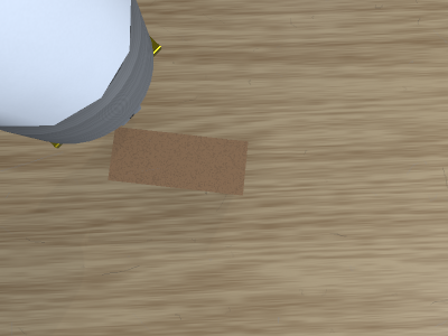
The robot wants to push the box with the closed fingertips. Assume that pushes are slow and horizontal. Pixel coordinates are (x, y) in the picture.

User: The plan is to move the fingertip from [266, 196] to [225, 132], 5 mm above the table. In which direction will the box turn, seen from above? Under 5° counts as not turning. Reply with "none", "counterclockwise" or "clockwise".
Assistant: counterclockwise
